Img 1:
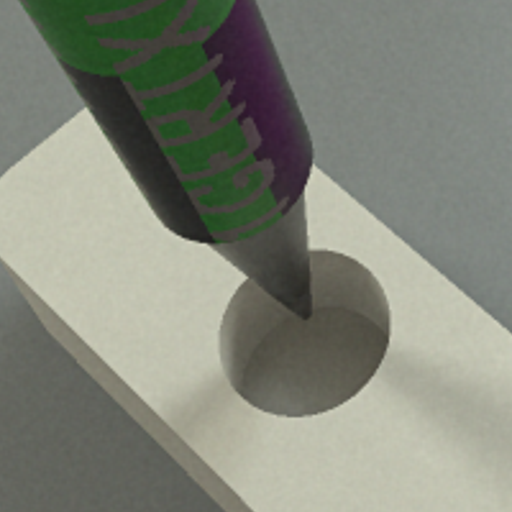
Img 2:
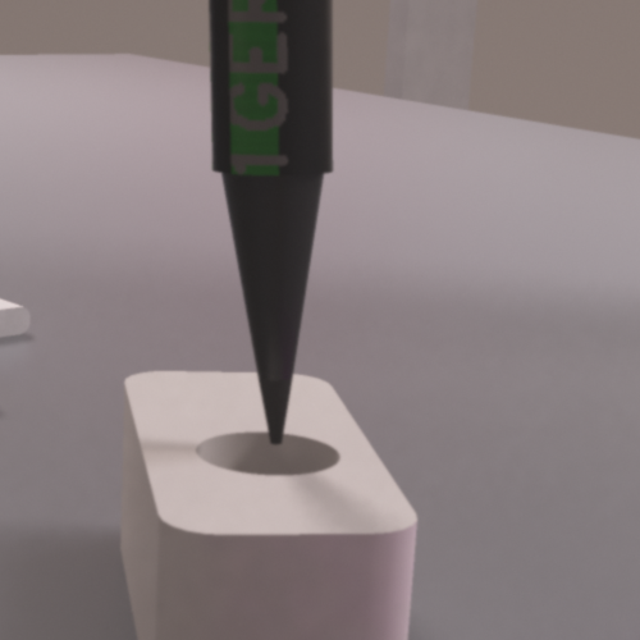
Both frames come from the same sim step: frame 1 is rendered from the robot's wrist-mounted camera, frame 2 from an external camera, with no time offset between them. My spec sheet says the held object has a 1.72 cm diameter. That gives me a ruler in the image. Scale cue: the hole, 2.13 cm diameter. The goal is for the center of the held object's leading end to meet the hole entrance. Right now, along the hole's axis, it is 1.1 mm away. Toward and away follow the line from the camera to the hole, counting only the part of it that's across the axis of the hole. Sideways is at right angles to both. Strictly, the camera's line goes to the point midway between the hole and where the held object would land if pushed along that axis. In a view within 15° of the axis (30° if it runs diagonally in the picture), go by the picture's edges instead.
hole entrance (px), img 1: (305, 330)
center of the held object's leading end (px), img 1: (305, 313)
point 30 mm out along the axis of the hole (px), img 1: (277, 230)
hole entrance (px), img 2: (268, 452)
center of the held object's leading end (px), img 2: (276, 443)
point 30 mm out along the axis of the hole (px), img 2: (278, 252)
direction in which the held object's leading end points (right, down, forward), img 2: [-0.02, 0.97, 0.25]
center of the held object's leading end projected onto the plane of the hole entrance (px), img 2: (275, 450)
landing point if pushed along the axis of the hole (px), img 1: (306, 316)
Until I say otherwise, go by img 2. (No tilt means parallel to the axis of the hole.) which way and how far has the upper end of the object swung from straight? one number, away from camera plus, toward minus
+4°
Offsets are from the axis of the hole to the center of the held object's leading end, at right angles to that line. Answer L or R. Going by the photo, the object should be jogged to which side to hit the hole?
L
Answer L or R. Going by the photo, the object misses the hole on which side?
R
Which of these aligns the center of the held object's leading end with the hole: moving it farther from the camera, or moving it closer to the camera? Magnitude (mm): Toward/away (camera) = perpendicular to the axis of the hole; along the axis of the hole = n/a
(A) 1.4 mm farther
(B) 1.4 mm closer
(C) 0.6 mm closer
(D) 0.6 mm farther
B
